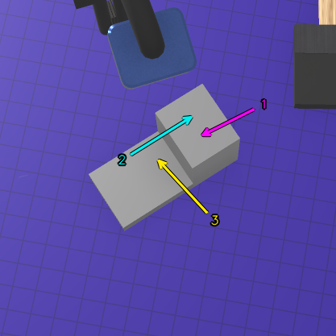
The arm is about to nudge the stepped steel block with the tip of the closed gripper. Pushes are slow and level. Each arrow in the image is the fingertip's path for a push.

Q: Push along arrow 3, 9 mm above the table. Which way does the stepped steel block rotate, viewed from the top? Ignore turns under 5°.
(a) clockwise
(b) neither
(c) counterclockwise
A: a
